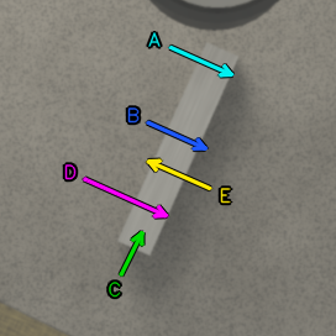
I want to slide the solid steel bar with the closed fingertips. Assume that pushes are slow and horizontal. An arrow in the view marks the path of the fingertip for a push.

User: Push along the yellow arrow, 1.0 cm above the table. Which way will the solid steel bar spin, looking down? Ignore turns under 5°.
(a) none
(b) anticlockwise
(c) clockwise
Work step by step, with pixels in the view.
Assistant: The push goes from (209, 188) to (149, 161).
In the view, it goes mostly left.
The center of mass is at (178, 147).
The push's line passes below the center of mass.
Pushing left, below the center of mass, turns it clockwise.
Answer: c
